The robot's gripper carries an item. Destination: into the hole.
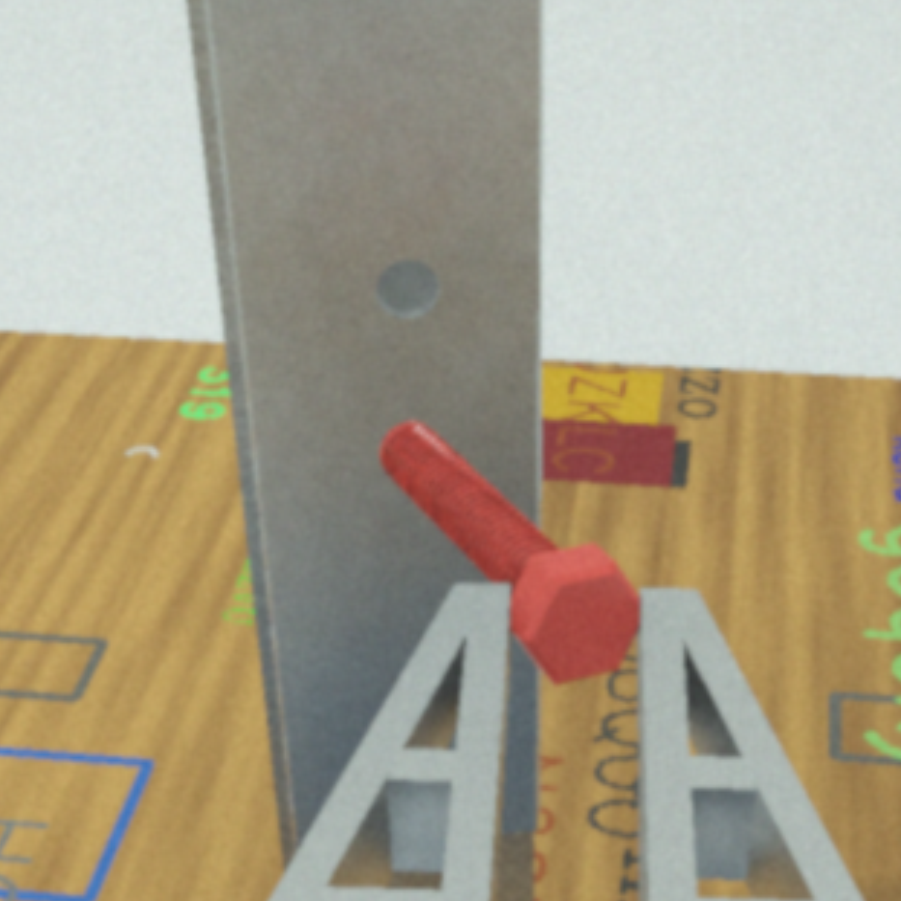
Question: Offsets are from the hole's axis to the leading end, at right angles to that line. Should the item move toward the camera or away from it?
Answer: toward
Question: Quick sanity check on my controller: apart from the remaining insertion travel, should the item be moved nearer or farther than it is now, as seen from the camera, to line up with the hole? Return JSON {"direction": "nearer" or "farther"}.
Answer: {"direction": "nearer"}
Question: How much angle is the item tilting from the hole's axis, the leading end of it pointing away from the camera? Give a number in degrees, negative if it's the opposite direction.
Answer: +7
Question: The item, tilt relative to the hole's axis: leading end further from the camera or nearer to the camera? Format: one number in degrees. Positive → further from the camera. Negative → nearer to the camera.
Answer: +7
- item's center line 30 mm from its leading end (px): (564, 604)
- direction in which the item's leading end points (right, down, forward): [-0.37, -0.45, 0.81]
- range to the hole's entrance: 16.9 cm
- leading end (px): (408, 450)
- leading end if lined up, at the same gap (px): (433, 432)
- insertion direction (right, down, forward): [-0.11, -0.62, 0.78]
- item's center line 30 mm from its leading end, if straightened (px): (444, 681)
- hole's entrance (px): (407, 289)
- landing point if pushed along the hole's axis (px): (385, 306)
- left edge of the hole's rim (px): (376, 294)
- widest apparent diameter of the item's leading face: 62 px
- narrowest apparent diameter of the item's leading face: 54 px
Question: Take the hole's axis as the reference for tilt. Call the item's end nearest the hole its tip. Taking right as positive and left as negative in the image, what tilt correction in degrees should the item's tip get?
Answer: 17°
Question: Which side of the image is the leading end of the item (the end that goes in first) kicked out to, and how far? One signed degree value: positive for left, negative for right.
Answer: 17°
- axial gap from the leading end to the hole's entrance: 25.3 mm
